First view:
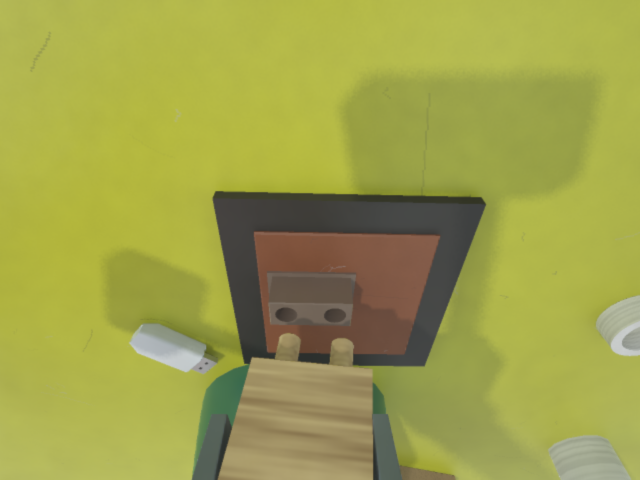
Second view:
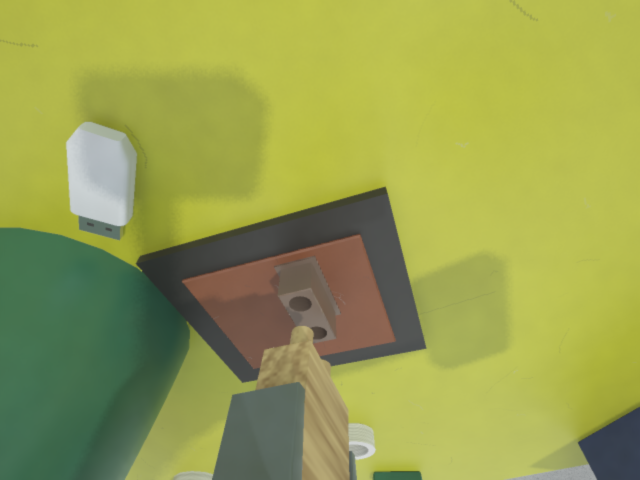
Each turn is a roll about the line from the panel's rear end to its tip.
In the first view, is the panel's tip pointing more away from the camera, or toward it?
away
